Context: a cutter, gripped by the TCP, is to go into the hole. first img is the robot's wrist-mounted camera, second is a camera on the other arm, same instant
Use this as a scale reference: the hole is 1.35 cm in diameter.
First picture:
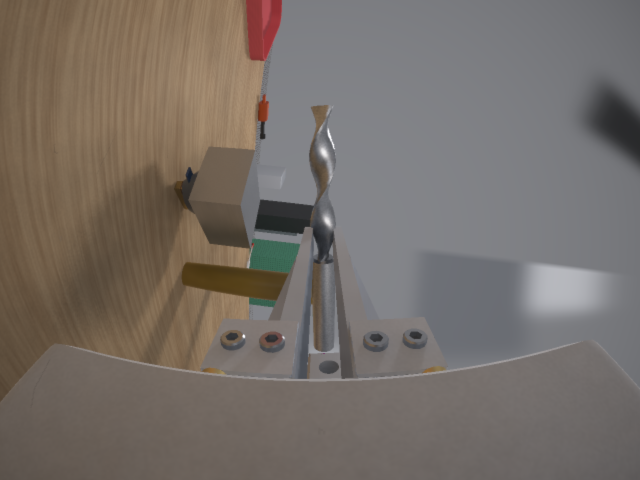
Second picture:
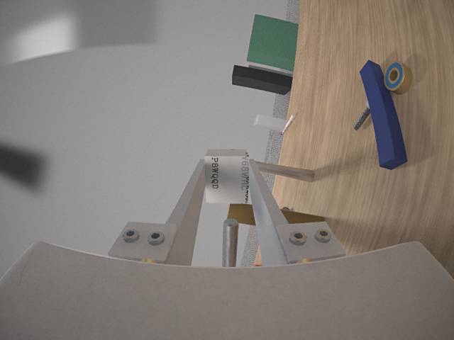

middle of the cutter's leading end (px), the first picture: (323, 346)
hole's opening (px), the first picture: (328, 366)
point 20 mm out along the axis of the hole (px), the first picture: (328, 344)
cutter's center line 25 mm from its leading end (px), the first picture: (323, 314)
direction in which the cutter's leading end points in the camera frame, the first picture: [0.01, 0.94, 0.35]
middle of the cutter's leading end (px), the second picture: (231, 221)
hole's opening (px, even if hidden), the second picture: (227, 197)
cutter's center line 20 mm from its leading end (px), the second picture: (230, 242)
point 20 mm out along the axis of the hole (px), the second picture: (227, 220)
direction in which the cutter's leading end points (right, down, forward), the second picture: [0.03, -0.97, -0.22]
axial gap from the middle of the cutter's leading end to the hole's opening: 19.8 mm
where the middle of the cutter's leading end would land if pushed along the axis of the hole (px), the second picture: (231, 198)
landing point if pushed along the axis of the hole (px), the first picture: (324, 369)

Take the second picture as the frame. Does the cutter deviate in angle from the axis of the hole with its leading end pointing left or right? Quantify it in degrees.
2° right

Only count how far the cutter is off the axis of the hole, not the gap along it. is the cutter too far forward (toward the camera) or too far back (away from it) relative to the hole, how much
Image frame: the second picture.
too far forward, 2.0 mm

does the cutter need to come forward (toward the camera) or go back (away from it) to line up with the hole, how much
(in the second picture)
back, 2.0 mm

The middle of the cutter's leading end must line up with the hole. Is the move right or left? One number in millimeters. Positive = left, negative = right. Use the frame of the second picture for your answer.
2.6

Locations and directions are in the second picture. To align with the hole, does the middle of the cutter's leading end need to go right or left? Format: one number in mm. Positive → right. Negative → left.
-2.6
